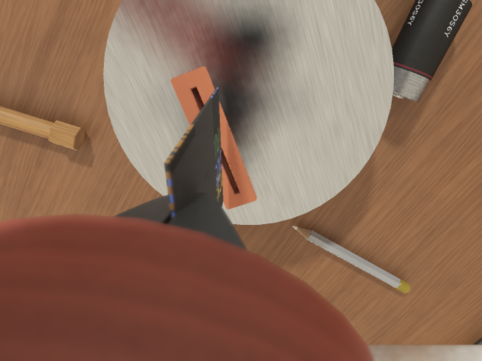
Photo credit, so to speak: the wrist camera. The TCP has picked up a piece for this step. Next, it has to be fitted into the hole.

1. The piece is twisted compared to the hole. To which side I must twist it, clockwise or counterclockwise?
Counterclockwise

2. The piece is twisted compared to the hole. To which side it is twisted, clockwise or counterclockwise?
Clockwise

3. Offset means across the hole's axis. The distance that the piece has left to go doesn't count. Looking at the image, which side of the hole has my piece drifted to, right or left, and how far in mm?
Right, 2.1 mm

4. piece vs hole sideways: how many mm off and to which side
2.1 mm, right

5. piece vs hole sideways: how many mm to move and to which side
2.1 mm, left

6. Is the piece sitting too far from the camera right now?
No

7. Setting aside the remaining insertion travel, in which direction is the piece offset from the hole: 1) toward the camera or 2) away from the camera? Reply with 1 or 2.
1

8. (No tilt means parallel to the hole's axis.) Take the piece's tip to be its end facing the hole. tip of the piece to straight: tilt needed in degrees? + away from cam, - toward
+2°
